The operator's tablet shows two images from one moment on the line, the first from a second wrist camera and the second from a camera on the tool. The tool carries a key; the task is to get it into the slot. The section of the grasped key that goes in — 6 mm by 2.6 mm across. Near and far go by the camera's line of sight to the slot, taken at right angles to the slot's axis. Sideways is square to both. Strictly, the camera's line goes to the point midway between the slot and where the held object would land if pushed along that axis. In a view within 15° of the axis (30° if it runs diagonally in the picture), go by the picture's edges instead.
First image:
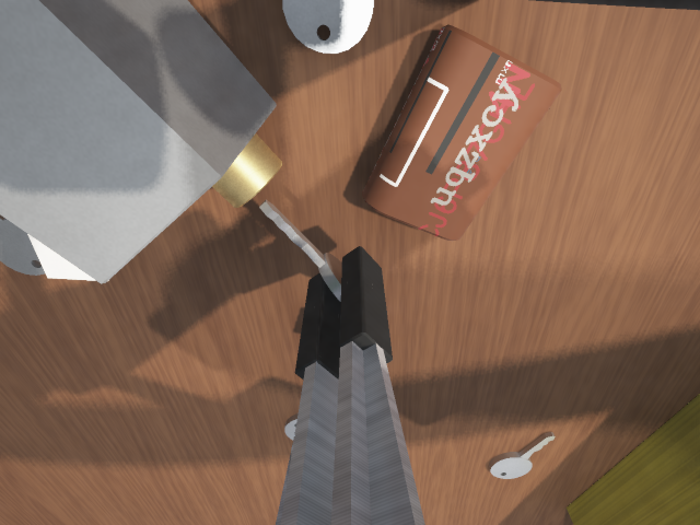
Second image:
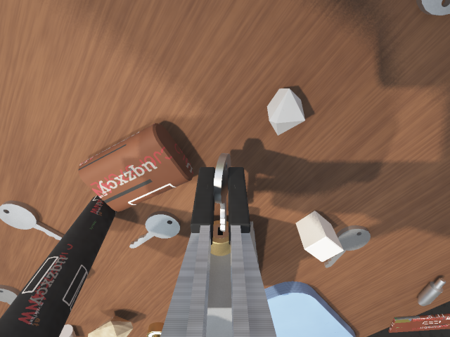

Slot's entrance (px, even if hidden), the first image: x=258, y=185
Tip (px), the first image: x=262, y=203
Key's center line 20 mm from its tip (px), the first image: x=308, y=248
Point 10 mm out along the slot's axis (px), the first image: x=282, y=209
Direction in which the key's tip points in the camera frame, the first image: [-0.63, -0.65, -0.43]
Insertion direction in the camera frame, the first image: [-0.63, -0.65, -0.43]
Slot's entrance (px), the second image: x=220, y=231
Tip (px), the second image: x=223, y=230
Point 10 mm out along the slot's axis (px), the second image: x=220, y=219
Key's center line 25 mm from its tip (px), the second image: x=223, y=199
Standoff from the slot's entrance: 4.2 mm
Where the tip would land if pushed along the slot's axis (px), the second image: x=223, y=234
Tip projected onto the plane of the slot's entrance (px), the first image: x=252, y=193

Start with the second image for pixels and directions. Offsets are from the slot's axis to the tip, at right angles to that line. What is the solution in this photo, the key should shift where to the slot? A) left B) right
A

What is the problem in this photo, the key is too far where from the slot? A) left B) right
B

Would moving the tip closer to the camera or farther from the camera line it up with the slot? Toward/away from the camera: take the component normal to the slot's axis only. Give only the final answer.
Farther

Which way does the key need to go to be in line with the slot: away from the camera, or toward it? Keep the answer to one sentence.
It needs to go away from the camera.

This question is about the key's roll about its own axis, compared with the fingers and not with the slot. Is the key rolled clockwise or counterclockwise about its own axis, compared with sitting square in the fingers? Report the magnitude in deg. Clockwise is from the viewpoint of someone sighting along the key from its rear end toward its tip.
Unclear from this view: somewhere between 25° clockwise and 4° counterclockwise. I'd look again from closer, or from another side.

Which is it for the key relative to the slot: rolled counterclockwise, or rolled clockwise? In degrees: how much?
Unclear from this view: probably between 19° clockwise and 10° counterclockwise. A closer look or another angle would help.
